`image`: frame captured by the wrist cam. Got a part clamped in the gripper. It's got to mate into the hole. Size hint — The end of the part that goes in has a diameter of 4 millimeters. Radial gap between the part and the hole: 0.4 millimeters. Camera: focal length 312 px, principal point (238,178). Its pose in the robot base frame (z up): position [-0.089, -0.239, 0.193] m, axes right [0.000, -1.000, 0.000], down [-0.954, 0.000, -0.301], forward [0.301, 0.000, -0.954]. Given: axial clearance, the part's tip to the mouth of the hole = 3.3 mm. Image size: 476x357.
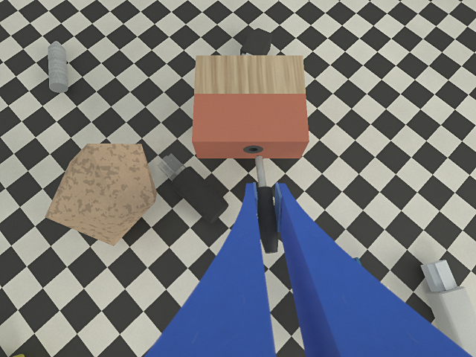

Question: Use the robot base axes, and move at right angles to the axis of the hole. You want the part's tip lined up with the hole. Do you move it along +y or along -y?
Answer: +y

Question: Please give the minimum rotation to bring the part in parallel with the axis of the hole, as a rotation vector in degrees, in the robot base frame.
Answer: [0, -3, -6]

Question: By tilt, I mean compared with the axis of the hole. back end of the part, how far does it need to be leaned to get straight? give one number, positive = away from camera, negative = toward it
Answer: +3°

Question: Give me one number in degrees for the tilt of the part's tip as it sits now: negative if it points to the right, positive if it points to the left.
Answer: +6°

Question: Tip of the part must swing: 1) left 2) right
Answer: 2

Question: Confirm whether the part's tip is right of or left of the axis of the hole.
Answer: Right

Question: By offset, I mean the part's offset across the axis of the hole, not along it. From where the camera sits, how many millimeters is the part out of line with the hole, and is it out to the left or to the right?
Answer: 2.7 mm, to the right

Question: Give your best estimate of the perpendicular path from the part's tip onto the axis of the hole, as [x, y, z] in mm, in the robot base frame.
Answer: [0.0, 2.8, 1.5]
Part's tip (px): (258,156)
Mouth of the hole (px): (253,149)
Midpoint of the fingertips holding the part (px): (264,198)
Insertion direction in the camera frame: [0.00, -0.95, 0.30]
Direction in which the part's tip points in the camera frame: [-0.10, -0.93, 0.36]
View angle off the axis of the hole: 67°
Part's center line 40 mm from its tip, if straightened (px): (260,234)
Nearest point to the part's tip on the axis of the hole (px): (253,155)
